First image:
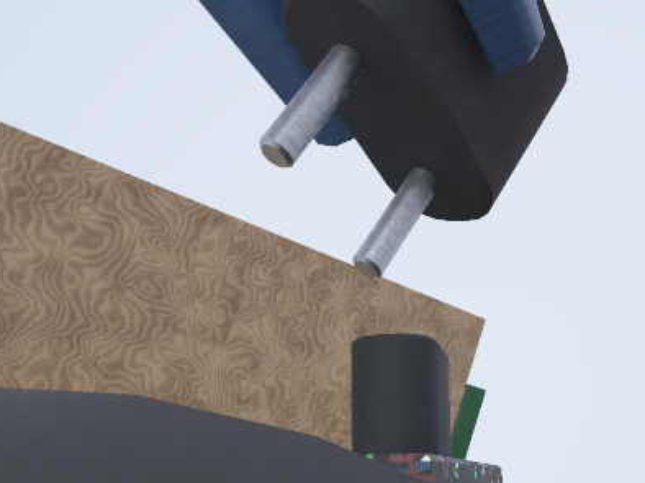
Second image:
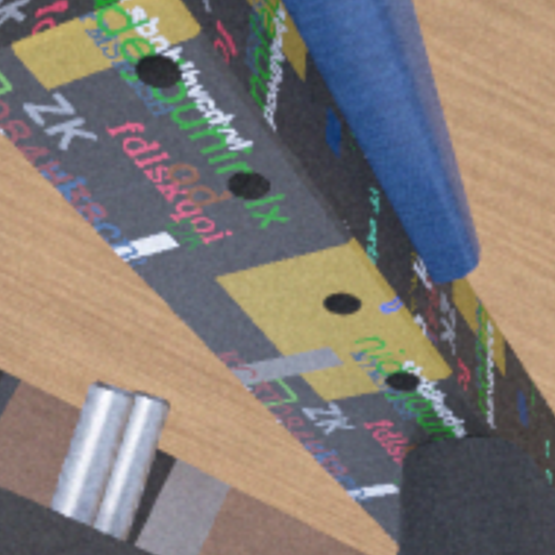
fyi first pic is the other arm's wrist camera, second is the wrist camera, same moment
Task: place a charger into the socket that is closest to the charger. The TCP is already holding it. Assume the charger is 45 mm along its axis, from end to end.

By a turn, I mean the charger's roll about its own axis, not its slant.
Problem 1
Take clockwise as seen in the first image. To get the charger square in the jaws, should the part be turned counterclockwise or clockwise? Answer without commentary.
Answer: counterclockwise
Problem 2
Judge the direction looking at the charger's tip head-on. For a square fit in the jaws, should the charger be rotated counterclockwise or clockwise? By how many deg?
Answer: counterclockwise, 4°
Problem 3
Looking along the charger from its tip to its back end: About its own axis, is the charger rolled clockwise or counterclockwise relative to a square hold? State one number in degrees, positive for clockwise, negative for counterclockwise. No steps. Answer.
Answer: 4
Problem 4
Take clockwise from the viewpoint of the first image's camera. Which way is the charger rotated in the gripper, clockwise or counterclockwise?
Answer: clockwise
